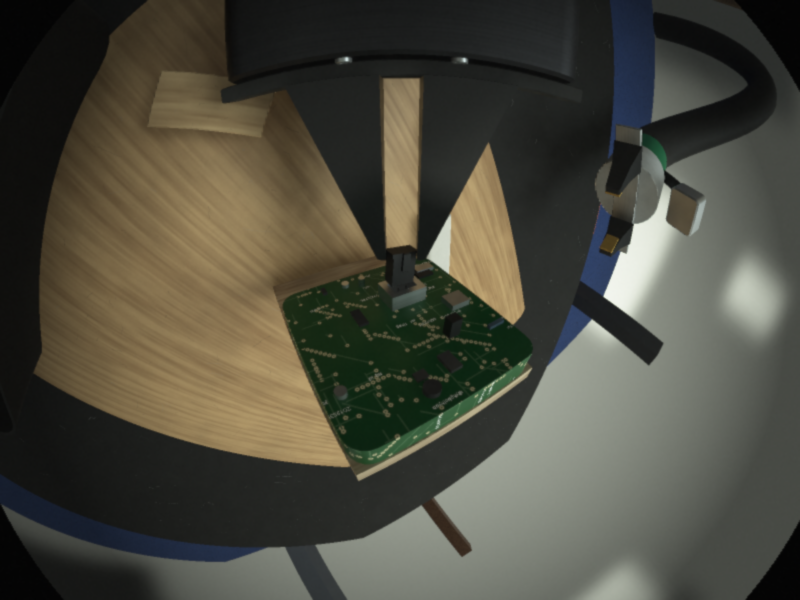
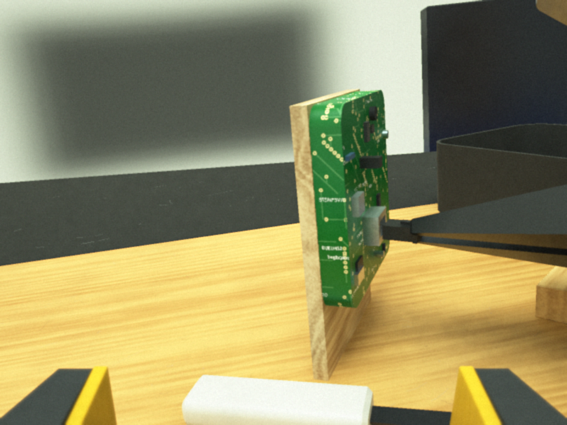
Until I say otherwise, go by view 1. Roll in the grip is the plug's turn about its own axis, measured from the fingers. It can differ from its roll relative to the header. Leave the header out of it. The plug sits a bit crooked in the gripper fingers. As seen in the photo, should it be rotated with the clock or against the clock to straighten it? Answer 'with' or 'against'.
with
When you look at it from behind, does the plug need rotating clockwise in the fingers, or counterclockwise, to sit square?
clockwise
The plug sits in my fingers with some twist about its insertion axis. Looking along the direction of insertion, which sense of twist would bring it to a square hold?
Clockwise
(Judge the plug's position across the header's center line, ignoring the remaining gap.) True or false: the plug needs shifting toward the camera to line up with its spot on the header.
True
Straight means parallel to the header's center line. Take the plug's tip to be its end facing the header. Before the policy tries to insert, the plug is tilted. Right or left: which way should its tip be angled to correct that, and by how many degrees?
Right, 3 degrees
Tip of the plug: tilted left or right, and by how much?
Left by 3°
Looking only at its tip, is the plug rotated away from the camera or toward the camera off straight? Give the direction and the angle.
Toward the camera, 5°
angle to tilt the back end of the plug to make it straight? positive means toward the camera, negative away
+5°
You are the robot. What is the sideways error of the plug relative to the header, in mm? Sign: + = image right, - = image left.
-1.5 mm
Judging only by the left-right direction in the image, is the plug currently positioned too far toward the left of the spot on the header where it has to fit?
Yes
